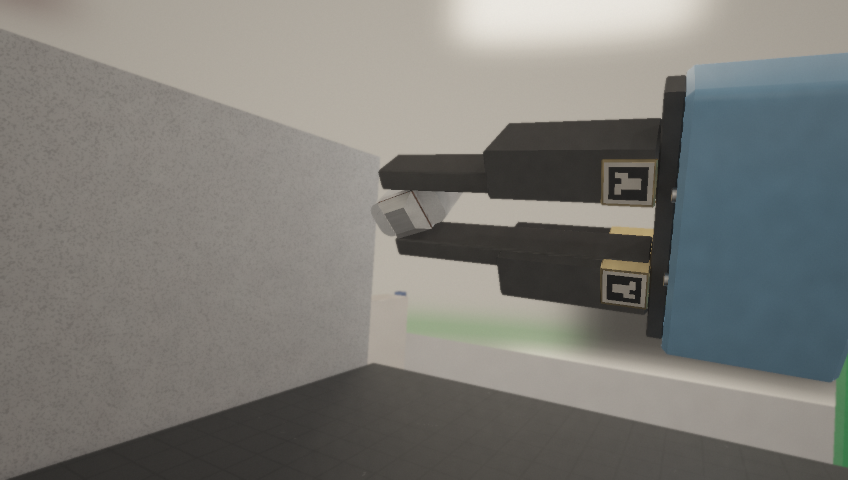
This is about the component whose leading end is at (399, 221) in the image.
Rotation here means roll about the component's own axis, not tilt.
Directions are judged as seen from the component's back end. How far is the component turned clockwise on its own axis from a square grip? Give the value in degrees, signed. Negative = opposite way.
19

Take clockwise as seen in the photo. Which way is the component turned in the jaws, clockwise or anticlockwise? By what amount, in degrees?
19° anticlockwise

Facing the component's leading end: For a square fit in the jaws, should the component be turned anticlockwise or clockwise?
clockwise
